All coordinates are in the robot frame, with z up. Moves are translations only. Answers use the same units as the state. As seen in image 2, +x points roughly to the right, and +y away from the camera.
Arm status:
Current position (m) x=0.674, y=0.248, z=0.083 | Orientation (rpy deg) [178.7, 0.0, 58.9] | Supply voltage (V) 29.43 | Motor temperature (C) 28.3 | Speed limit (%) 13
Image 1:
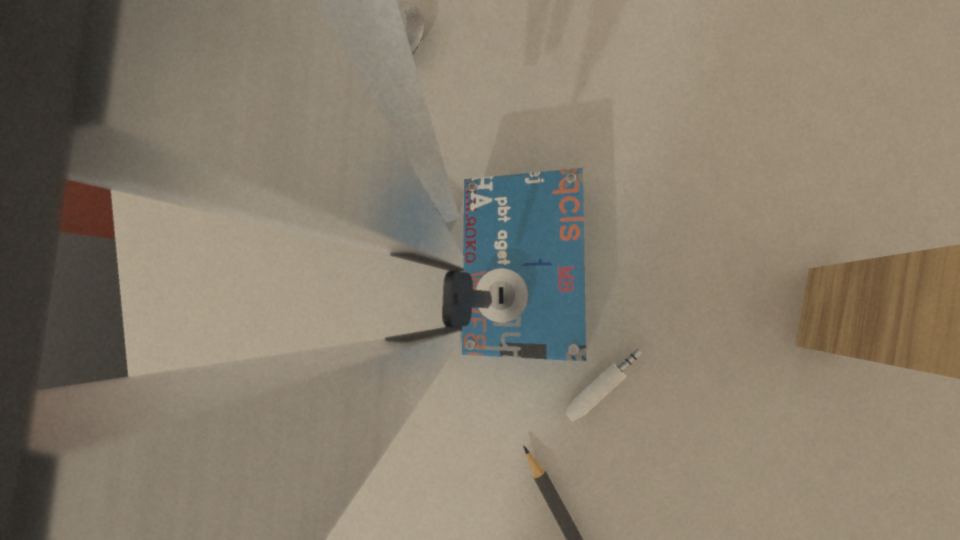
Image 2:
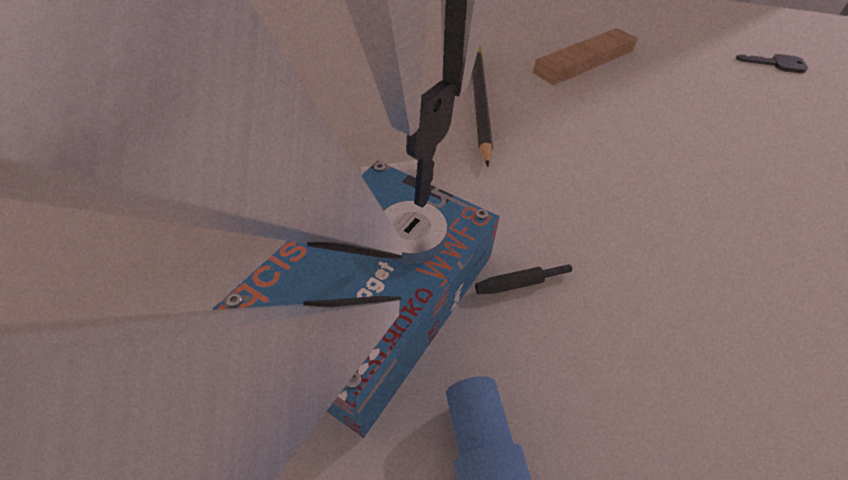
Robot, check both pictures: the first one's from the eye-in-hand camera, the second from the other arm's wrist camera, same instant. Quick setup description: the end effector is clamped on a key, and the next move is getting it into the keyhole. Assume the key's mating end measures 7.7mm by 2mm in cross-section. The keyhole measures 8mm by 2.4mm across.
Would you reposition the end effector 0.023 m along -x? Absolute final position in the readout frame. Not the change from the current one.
x=0.651, y=0.248, z=0.083

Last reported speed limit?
13%
